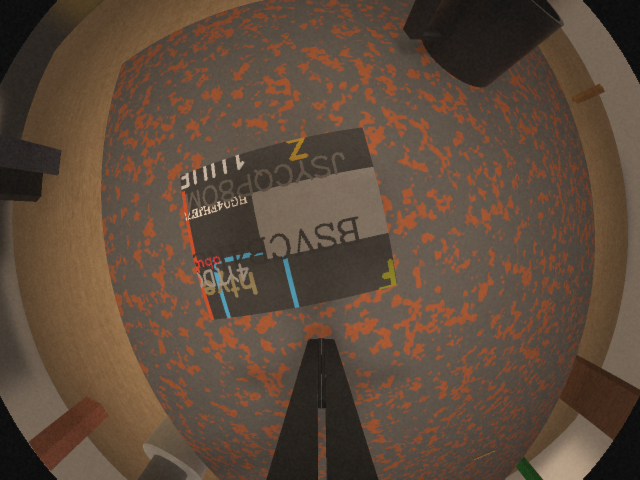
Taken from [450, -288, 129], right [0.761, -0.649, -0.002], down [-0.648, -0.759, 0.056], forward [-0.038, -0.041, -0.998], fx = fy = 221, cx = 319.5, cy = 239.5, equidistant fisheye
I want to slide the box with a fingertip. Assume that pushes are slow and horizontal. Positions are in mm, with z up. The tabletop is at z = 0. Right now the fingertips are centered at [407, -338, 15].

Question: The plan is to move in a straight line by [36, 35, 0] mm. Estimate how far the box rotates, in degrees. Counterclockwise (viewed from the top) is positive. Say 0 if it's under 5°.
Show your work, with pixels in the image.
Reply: The push goes from [321, 343] to [330, 258].
In the image, it goes mostly up.
The center of mass is at [289, 226].
The push's line passes right of the center of mass.
Pushing up, right of the center of mass, turns it counterclockwise.
Answer: 12

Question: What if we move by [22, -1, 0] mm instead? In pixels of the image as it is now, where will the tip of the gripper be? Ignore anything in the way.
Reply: [352, 322]

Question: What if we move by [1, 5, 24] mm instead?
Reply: [316, 359]
